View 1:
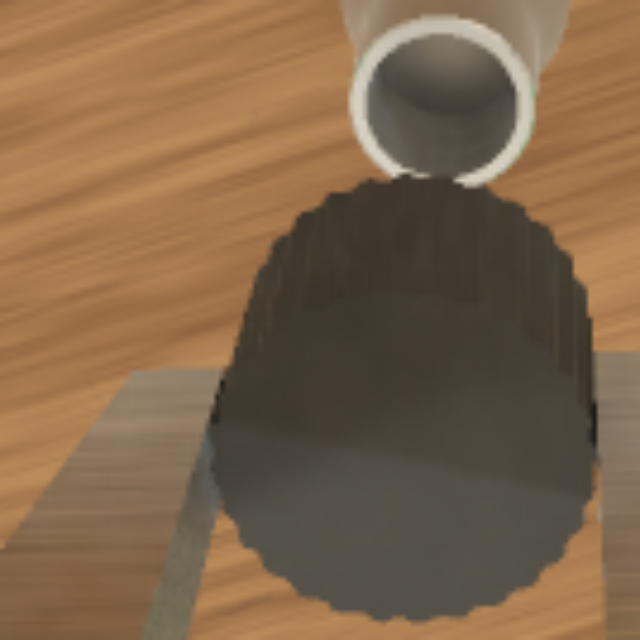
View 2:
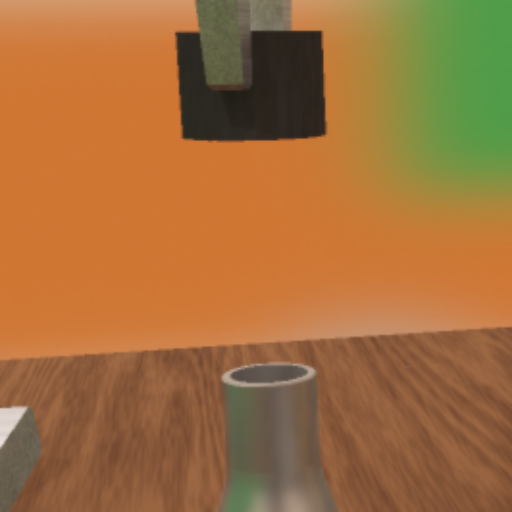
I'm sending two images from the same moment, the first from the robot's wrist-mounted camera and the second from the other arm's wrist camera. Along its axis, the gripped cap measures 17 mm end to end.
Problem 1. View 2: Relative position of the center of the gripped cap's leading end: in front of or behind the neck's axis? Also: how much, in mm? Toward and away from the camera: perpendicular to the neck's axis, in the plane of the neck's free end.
in front, 0.5 mm

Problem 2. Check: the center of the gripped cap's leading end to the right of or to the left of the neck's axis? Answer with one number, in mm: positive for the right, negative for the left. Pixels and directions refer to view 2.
-0.1
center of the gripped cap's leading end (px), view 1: [420, 332]
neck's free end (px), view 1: [441, 107]
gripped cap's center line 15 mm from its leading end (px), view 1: [406, 446]
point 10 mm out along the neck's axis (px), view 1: [436, 152]
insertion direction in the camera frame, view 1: [-0.01, -0.45, 0.89]
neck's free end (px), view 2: [268, 373]
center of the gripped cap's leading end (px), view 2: [254, 136]
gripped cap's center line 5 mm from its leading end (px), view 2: [253, 106]
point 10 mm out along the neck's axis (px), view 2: [265, 317]
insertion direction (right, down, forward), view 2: [0.02, 0.98, 0.22]
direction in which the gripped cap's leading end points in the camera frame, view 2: [0.01, 0.98, 0.22]
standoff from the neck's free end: 41.1 mm
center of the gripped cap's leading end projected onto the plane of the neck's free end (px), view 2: [268, 374]
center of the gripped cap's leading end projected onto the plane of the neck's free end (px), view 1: [447, 107]
